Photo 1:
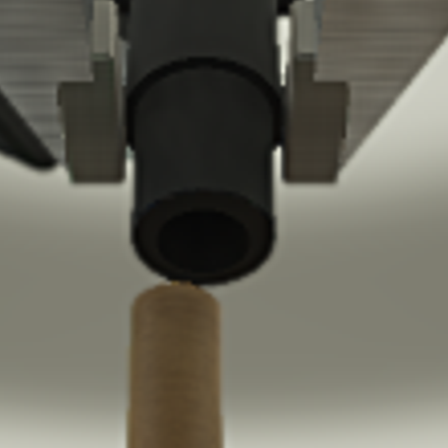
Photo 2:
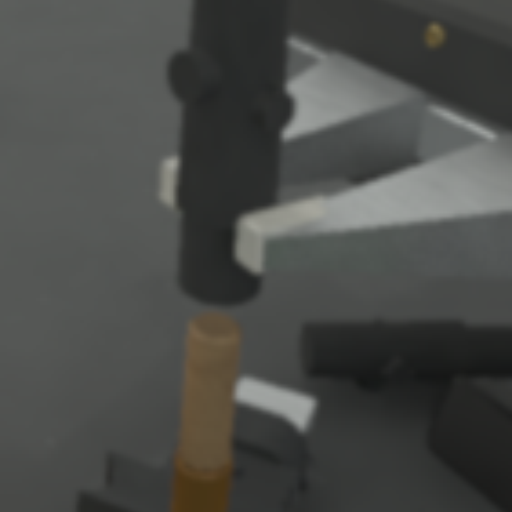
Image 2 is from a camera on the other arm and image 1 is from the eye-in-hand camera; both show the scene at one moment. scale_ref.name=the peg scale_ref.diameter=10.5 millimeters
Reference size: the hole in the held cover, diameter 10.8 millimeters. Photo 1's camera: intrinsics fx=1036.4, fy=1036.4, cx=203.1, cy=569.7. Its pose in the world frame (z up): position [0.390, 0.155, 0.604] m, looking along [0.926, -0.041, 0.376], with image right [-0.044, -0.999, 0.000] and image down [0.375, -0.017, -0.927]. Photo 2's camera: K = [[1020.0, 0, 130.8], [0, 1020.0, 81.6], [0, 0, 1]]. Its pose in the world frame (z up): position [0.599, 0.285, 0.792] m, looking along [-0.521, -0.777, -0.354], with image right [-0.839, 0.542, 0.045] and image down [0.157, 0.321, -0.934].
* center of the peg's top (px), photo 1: (176, 306)
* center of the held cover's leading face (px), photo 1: (203, 242)
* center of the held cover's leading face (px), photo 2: (218, 283)
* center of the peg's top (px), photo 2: (215, 325)
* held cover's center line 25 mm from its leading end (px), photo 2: (228, 169)
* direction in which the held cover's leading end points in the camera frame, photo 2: [-0.04, 0.93, 0.36]
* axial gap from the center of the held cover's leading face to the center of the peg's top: 7.1 mm
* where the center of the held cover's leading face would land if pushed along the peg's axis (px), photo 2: (216, 314)
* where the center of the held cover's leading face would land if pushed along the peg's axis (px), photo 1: (203, 293)
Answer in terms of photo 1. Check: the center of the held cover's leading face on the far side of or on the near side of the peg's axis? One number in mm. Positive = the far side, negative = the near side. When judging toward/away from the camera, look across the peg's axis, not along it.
-2.4
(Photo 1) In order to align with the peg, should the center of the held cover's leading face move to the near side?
no
